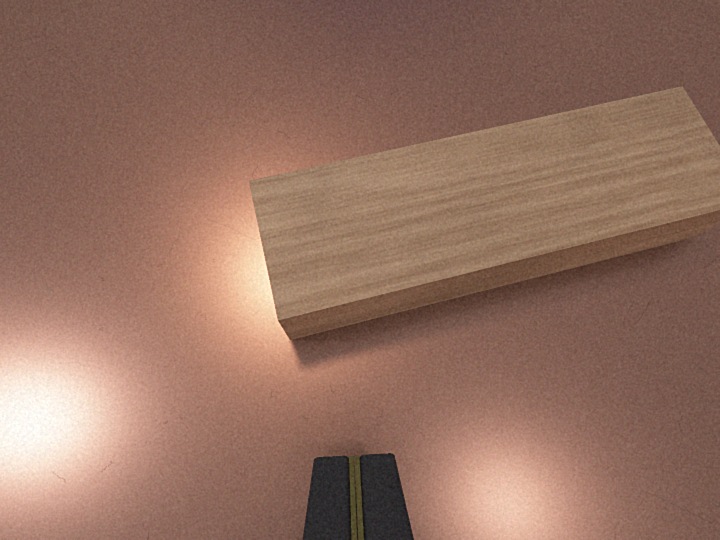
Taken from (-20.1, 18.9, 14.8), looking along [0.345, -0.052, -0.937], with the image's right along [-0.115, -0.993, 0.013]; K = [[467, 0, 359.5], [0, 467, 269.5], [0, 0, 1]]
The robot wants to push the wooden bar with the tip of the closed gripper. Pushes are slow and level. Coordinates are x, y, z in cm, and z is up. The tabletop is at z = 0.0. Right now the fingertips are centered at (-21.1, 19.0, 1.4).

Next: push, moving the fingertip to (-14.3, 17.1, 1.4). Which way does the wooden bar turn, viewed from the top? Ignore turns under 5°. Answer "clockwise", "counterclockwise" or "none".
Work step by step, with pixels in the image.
The push goes from (355, 485) to (391, 240).
In the image, it goes mostly up.
The center of mass is at (489, 210).
The push's line passes left of the center of mass.
Pushing up, left of the center of mass, turns it clockwise.
Answer: clockwise
